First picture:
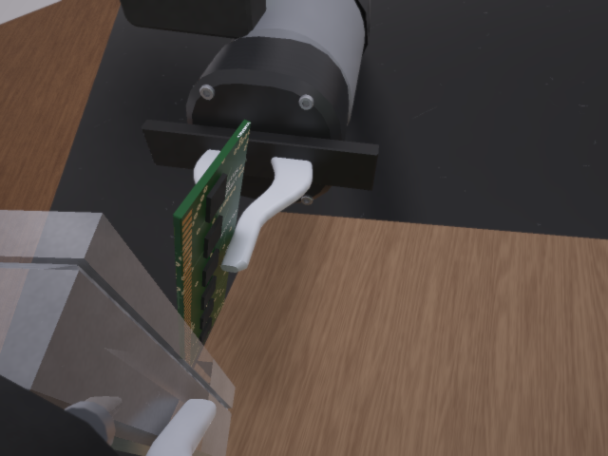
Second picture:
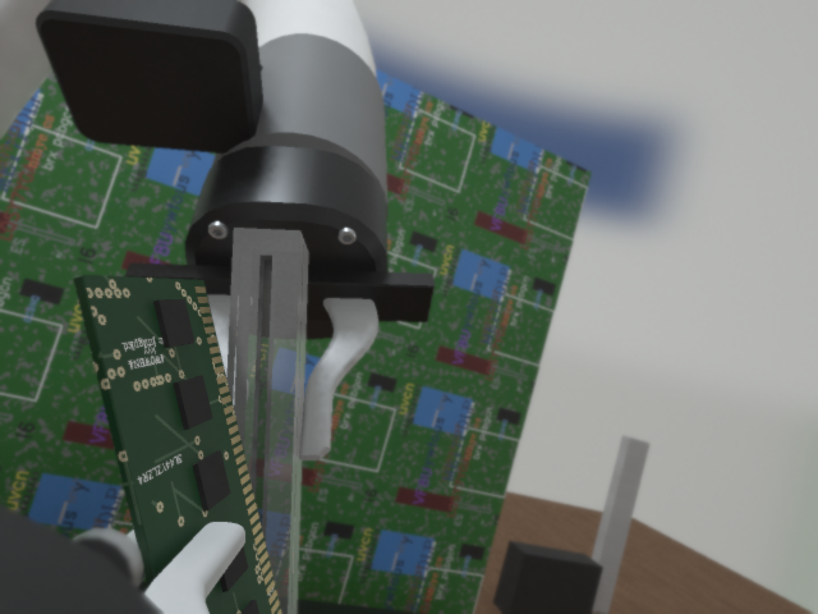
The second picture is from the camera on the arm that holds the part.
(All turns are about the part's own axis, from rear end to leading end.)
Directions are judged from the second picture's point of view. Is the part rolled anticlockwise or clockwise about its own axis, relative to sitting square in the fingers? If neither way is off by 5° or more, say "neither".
anticlockwise
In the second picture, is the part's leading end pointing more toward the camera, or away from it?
away
